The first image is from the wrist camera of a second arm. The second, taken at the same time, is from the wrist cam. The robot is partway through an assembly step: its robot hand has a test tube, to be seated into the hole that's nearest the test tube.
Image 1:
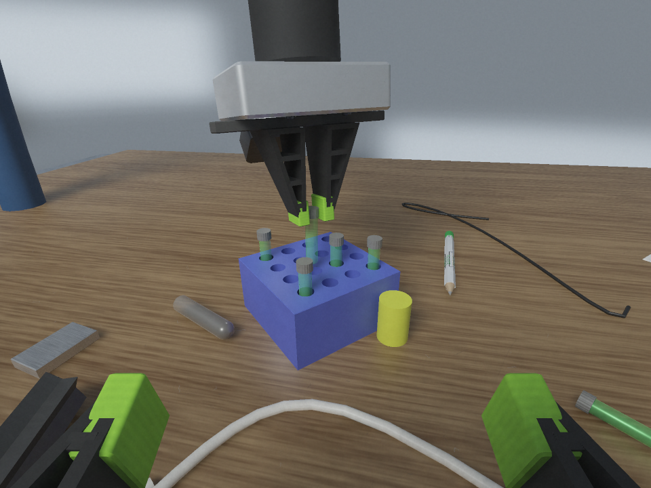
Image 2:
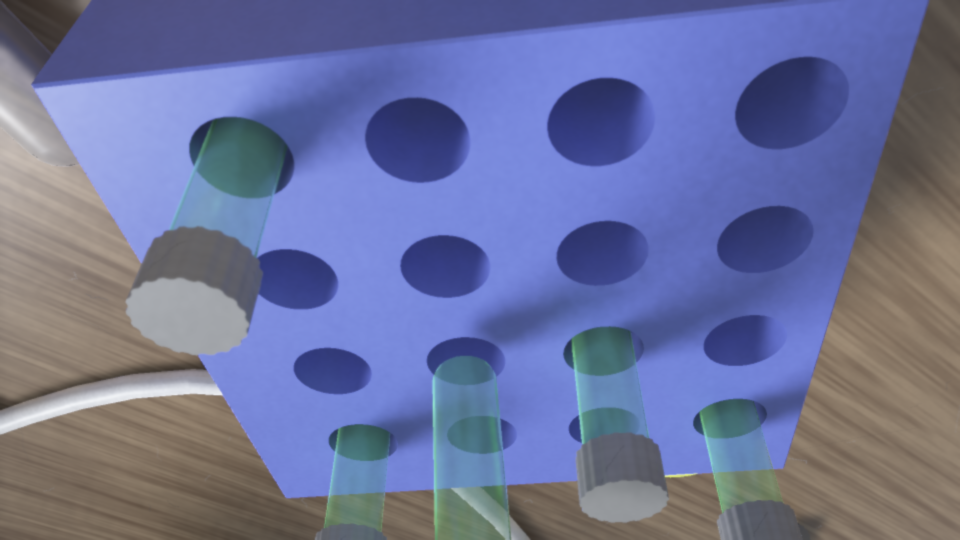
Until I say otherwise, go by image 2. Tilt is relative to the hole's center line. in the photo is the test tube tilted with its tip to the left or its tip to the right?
left
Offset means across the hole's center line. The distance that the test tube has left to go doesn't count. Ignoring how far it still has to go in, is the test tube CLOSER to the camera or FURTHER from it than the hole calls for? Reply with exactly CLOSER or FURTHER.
CLOSER
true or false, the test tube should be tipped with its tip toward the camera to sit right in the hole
true
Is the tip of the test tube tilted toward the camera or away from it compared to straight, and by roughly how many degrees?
Away from the camera, 4°
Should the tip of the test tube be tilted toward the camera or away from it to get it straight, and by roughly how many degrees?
Toward the camera, 4°
